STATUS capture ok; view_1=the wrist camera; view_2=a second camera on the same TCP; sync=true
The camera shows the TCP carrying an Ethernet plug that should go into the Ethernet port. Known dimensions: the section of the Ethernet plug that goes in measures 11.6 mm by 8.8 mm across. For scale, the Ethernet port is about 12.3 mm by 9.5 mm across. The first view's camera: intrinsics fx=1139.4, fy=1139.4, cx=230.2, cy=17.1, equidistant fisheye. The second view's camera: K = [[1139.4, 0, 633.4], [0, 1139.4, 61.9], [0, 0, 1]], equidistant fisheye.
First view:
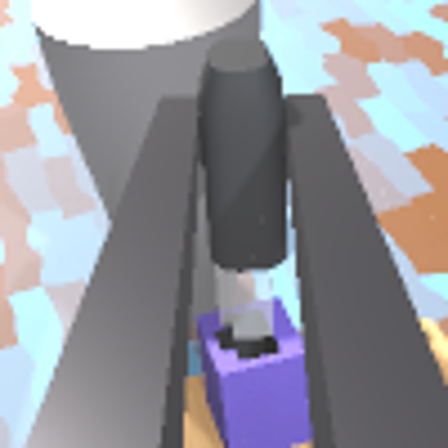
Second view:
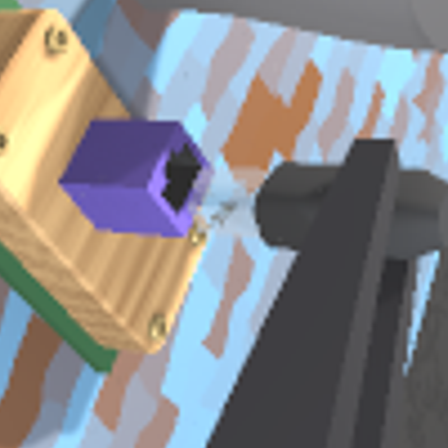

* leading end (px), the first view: [253, 315]
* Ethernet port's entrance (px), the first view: [250, 334]
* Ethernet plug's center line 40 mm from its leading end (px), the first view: [241, 107]
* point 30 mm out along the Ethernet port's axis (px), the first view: [237, 193]
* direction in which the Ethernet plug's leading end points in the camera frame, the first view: [0.05, 0.90, 0.43]
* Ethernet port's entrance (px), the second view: [181, 179]
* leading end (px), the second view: [206, 199]
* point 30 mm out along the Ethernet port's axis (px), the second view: [316, 186]
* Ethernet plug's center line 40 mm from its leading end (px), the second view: [401, 213]
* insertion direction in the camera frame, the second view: [-0.97, 0.01, 0.24]
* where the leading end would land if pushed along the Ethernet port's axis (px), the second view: [173, 197]
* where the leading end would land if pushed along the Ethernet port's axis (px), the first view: [256, 350]
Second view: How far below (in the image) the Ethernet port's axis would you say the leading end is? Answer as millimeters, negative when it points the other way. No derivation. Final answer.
3
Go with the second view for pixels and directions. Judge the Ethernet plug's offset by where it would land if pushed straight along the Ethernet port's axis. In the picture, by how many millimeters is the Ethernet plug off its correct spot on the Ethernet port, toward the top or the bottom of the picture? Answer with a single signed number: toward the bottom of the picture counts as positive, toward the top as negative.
+3 mm
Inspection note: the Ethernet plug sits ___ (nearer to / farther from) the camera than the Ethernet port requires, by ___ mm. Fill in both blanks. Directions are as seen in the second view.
Nearer to, 3 mm
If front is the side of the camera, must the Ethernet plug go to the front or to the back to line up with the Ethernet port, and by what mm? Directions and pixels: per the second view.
To the back, 3 mm.
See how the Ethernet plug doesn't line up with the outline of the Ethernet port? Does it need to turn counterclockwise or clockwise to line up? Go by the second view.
counterclockwise
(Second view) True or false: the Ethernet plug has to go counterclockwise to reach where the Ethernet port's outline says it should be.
True.
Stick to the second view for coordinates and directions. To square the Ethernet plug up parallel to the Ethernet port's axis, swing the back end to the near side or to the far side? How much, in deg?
near side, 1.2°
